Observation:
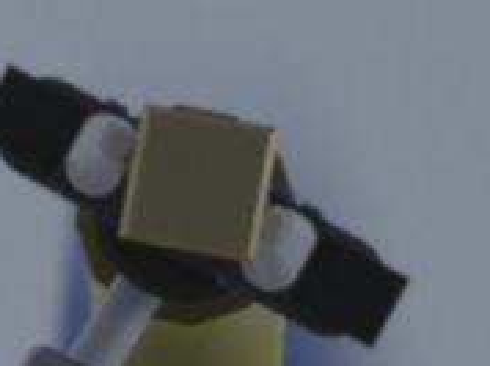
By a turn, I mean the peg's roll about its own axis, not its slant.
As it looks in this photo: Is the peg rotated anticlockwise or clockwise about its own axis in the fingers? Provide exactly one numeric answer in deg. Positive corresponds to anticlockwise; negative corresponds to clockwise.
+18
